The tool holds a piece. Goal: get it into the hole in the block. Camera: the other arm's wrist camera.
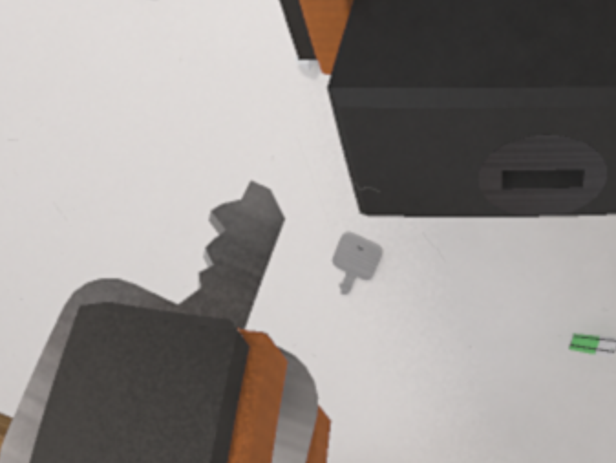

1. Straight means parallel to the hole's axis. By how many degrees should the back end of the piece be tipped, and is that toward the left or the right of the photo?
6°, toward the right.
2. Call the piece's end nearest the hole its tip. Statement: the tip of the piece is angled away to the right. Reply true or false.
true
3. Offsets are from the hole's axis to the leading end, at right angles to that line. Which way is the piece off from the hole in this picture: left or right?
left
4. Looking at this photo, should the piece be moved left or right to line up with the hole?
It should be moved right.
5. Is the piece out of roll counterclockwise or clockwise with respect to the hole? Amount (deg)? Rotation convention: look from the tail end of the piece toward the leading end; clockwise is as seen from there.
27 degrees clockwise
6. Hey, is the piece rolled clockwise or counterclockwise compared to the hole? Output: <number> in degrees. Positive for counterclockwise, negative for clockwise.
-27
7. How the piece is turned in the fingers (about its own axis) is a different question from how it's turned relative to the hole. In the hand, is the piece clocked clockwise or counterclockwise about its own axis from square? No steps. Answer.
Clockwise
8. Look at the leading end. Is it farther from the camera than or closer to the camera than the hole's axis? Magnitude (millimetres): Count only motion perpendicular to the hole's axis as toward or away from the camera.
8.9 mm farther
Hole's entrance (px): [542, 179]
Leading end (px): [258, 189]
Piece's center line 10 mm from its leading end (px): [229, 258]
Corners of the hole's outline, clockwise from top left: [501, 170], [585, 168], [582, 187], [501, 188]
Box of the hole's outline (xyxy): [501, 168, 585, 188]
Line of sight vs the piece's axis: 58 degrees
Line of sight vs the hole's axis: 51 degrees
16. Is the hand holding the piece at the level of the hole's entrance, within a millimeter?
Yes
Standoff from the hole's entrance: 0.7 mm
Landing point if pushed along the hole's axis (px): [260, 185]
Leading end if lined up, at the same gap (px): [543, 183]
